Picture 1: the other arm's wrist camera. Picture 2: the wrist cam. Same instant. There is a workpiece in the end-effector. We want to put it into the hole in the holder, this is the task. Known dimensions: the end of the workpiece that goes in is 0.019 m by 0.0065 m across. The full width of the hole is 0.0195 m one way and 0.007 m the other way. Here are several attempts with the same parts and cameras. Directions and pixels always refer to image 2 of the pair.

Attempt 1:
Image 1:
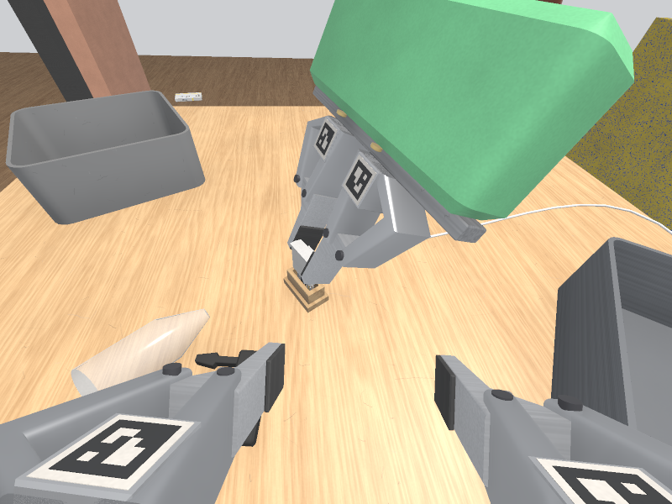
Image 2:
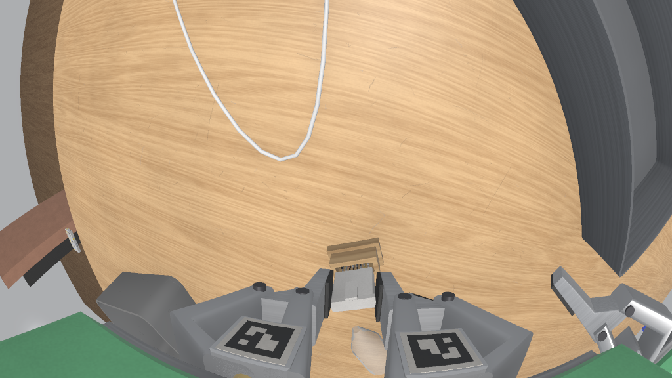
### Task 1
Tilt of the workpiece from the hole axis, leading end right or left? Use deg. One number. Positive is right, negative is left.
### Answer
0
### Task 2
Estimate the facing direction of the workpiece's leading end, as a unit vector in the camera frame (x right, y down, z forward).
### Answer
[0.10, -0.39, 0.92]
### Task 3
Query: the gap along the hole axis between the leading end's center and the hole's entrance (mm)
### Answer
3.2 mm

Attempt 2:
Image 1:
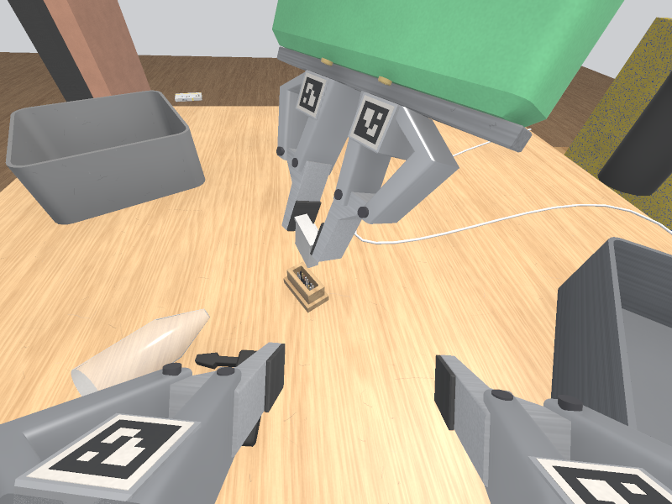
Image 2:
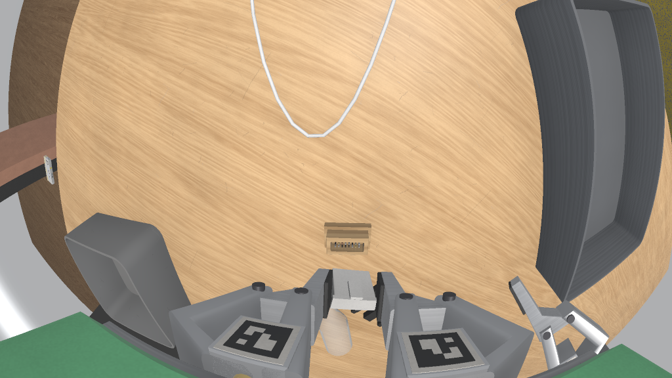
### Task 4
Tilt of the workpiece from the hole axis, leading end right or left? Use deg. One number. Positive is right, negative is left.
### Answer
-7
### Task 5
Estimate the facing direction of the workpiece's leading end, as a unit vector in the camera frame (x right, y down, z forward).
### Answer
[-0.05, -0.38, 0.92]
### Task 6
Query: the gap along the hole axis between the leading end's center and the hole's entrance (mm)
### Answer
23.3 mm

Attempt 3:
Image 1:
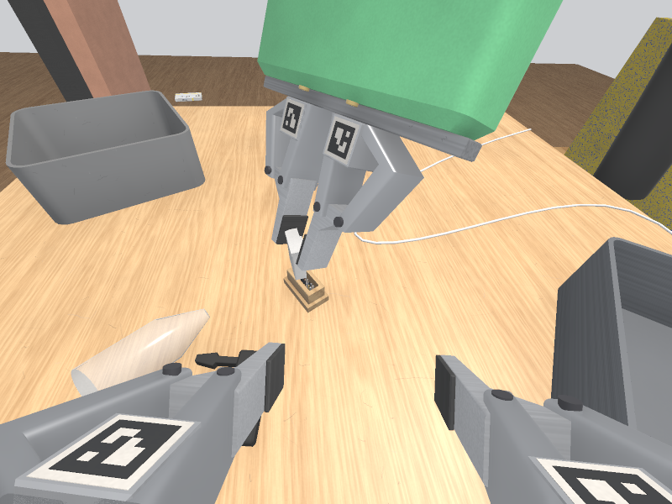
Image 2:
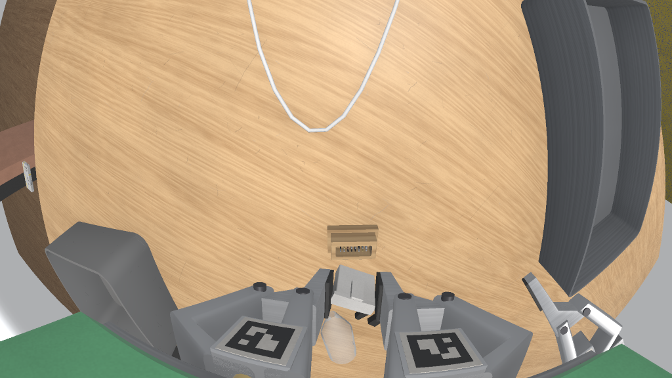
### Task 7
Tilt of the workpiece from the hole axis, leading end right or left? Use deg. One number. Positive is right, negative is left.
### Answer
6
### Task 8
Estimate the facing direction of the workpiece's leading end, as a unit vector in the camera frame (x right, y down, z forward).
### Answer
[0.11, -0.39, 0.92]
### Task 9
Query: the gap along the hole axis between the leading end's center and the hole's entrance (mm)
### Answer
12.8 mm

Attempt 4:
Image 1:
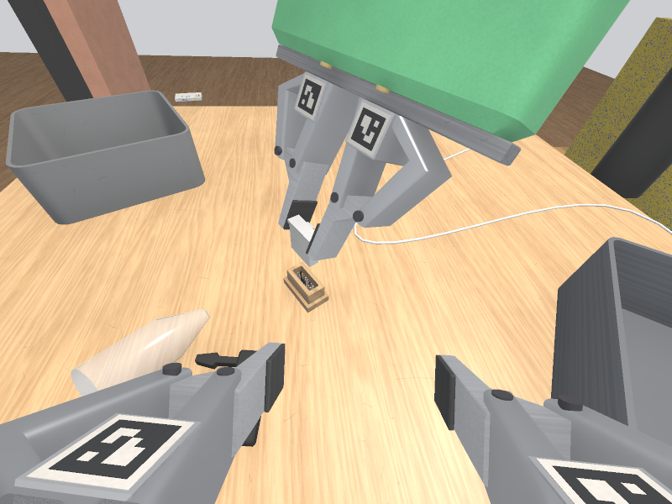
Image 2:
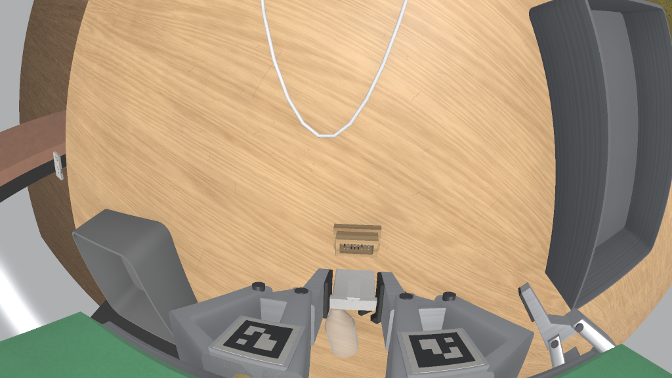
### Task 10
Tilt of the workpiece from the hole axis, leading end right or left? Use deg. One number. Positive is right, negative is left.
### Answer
0
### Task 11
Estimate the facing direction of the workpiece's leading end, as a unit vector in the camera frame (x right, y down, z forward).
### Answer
[0.11, -0.39, 0.92]
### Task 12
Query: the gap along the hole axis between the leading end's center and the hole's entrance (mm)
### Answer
21.2 mm

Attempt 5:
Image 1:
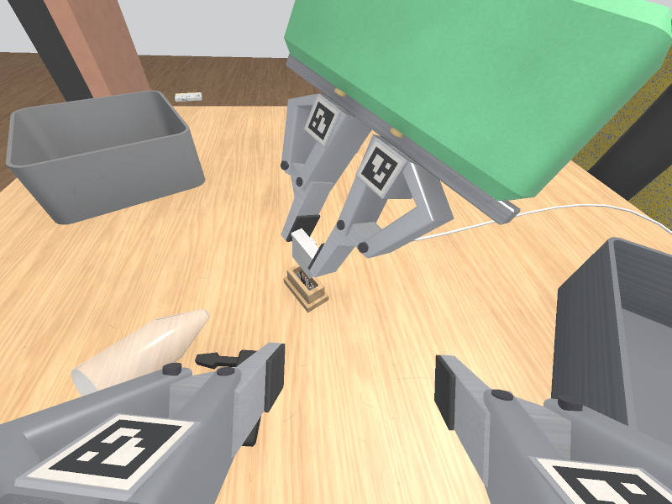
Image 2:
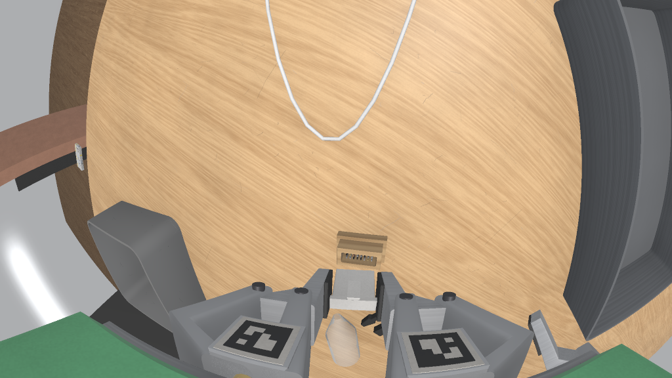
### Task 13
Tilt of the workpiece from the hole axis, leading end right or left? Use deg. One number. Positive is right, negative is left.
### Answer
-7
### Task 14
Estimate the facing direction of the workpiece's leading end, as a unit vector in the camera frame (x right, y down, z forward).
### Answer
[0.11, -0.39, 0.92]
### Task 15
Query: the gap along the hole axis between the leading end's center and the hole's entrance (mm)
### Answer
12.1 mm
